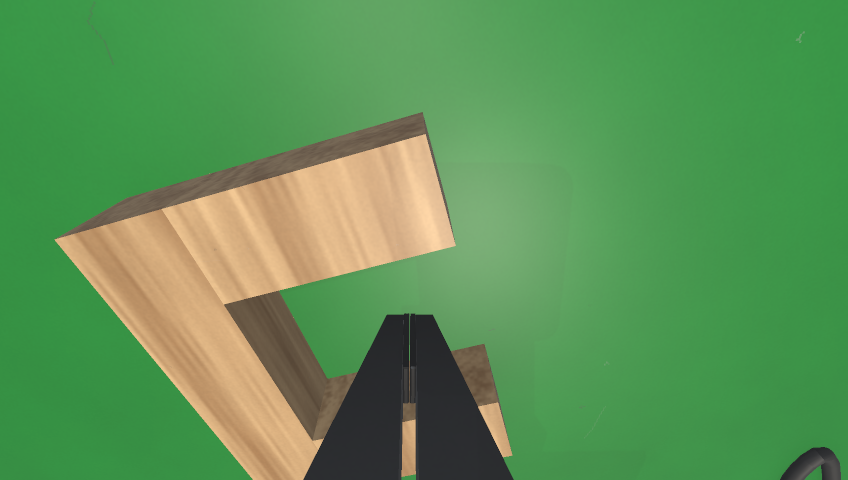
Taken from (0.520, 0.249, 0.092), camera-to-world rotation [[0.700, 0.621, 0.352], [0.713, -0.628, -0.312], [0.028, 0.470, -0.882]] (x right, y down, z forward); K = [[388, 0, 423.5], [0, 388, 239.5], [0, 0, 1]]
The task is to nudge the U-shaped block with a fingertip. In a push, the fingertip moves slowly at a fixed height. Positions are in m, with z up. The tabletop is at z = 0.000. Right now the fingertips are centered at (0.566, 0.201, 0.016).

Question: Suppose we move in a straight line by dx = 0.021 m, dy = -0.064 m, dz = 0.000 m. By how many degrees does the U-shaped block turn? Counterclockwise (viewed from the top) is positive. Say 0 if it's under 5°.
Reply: -26
